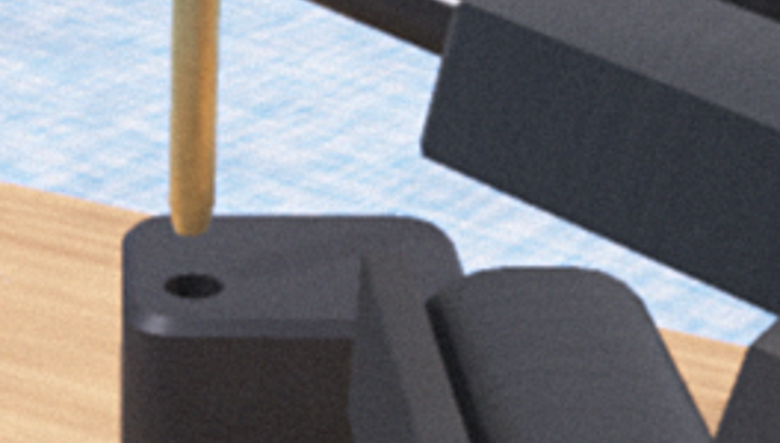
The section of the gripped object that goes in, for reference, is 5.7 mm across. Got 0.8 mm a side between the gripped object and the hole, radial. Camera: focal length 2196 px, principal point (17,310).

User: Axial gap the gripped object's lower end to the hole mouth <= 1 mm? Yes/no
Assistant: No
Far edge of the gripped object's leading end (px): (191,223)
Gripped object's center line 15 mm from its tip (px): (193,111)
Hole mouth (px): (193,286)
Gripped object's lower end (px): (191,229)
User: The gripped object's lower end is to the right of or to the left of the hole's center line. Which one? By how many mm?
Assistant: 0 mm
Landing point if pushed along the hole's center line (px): (189,284)
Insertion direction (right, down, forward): [0.01, 0.90, 0.43]
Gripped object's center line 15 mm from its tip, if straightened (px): (193,111)
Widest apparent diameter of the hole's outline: 61 px
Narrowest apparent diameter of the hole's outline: 25 px
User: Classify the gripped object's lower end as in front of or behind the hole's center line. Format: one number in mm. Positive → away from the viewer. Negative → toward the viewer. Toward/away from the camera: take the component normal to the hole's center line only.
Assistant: 1
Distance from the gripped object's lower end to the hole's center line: 1 mm
